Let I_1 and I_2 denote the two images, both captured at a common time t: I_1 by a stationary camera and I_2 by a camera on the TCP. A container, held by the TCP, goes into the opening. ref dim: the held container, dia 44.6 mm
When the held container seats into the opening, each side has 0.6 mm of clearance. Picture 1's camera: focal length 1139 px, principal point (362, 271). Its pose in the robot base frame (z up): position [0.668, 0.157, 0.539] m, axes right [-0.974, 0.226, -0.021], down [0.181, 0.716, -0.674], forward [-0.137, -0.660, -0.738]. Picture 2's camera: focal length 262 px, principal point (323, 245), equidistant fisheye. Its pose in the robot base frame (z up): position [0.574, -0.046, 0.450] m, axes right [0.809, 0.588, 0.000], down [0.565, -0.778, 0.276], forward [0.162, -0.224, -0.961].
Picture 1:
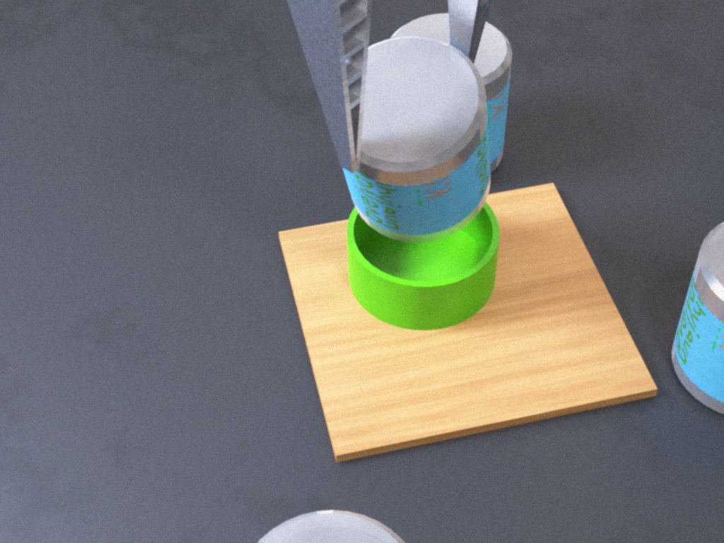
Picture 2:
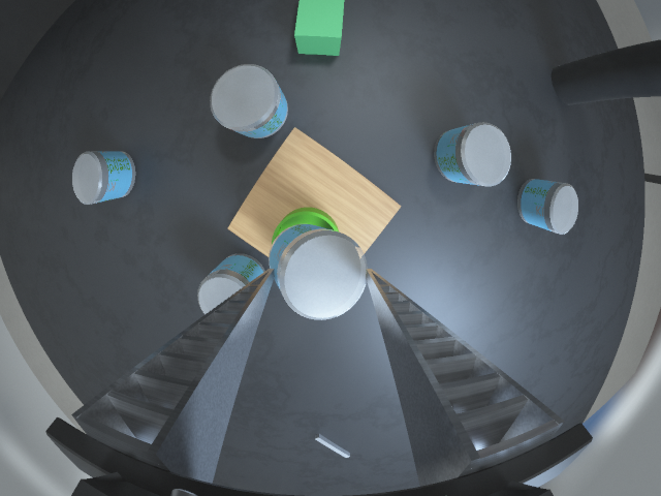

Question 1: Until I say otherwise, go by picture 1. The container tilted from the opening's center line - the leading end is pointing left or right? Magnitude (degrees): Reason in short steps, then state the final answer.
Leading end at (420, 182)
30 mm back along its center line: (411, 133)
If it were straight, that would be at (422, 108)
The difference has a component of 9.6 px left
At about 3.38 px/mm, that's 9.6 / 3.38 = 2.8 mm
Its back end leans asin(2.8 / 30) = 5° that way, so its leading end points right
Final answer: right, 5°

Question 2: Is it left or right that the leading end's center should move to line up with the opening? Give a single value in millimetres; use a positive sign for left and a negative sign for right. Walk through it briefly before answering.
Leading end at (420, 182), opening at (422, 229)
Gap along the axis ≈ 19.2 mm
Pushed straight in, it lands at (419, 224)
Its miss has a component of 3.7 px left
Scale that way ≈ 3.04 px/mm
Offset = 3.7 / 3.04 = 1.2 mm
Final answer: -1.2

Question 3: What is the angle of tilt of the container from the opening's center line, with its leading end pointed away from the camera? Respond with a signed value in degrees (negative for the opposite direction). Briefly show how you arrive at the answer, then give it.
If it were straight, the container would be seen about 47° from end-on
It's seen about 29° from end-on
Its back end leans 47 - 29 = 18° closer to the camera, so its leading end points farther from the camera
Final answer: 18

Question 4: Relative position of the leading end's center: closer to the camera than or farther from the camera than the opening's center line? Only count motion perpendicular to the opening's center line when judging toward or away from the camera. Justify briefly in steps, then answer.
Picture 1: leading end at (420, 182), opening at (422, 229)
Picture 2: leading end at (302, 258), opening at (306, 246)
Let g be the gap along the axis, d the offset away from picture 1's camera, and s the offset to the right in picture 1
s ≈ -1.2 mm
In picture 1 it looks 15.1 mm out along the axis: 0.7 g + 0.71 d = 15.1
In picture 2 it looks -0.5 mm across the axis (right is positive): -0.63 d - 0.78 s = -0.5
Solving: g = 19.3 mm, d = 2.3 mm
Final answer: farther
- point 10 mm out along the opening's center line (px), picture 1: (423, 207)
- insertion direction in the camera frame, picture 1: [0.02, 0.67, 0.74]
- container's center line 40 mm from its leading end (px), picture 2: (321, 273)
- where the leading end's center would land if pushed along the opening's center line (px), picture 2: (304, 249)
